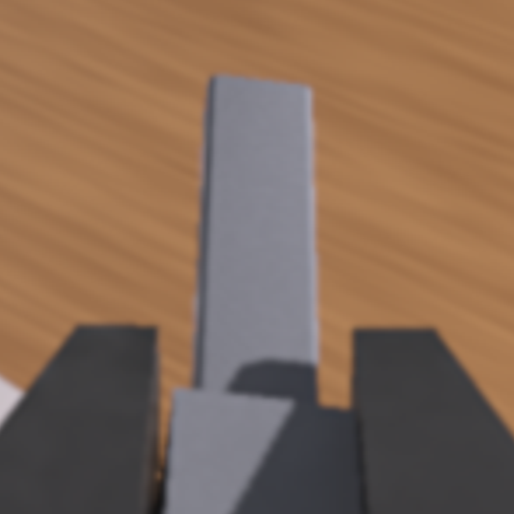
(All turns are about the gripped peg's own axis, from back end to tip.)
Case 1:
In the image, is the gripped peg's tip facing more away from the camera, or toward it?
away
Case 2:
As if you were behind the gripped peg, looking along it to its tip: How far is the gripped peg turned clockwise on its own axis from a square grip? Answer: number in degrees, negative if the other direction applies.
+7.6
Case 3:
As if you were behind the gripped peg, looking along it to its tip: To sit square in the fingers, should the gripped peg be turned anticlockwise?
yes
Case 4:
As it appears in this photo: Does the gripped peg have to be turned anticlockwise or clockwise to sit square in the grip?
anticlockwise
